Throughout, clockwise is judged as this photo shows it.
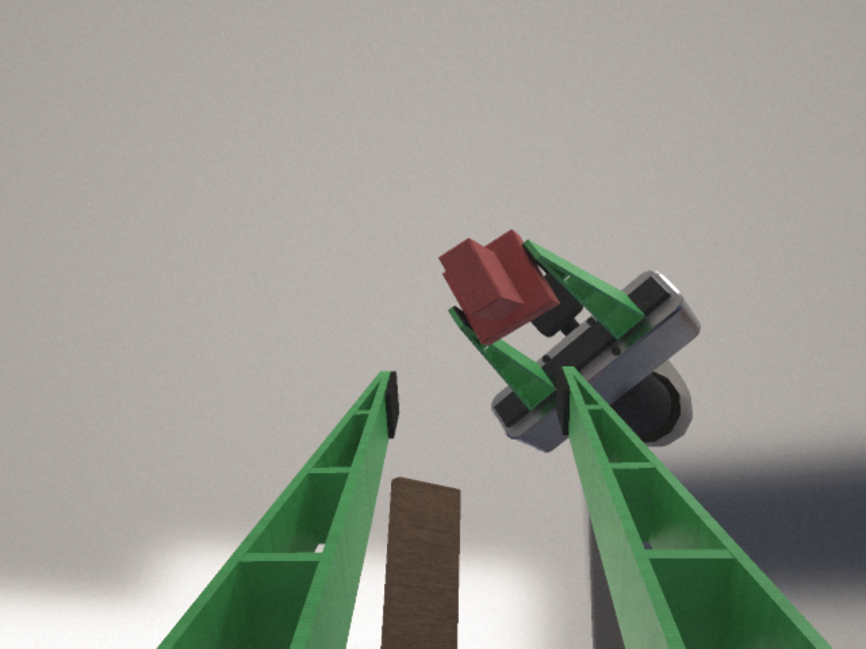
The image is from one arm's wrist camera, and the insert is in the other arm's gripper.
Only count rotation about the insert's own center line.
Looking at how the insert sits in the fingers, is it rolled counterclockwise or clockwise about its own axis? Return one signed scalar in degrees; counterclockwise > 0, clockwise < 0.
-10.0
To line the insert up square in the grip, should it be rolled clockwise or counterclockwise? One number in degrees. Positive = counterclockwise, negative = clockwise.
10.0
